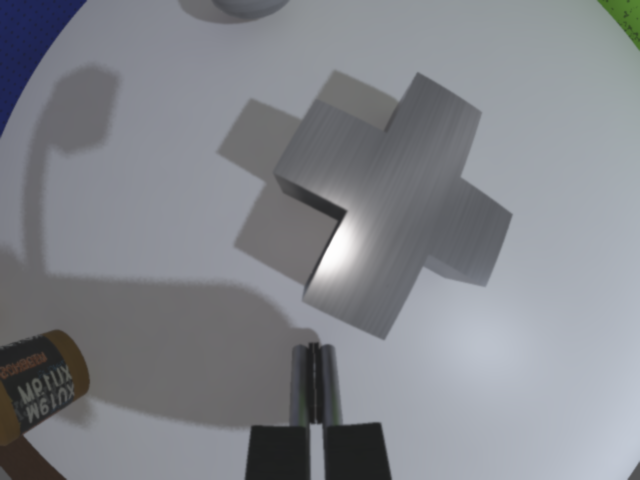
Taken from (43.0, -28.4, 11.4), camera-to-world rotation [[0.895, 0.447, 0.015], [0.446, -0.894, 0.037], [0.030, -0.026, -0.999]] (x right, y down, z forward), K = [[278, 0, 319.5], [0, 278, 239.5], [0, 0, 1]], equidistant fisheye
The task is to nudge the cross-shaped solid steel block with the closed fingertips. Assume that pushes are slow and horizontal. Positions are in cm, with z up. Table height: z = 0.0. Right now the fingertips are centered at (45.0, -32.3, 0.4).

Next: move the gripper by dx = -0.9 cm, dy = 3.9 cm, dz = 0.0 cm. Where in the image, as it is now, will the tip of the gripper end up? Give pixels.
(338, 260)

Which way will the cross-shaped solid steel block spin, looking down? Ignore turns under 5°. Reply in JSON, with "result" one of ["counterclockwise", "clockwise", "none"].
{"result": "clockwise"}
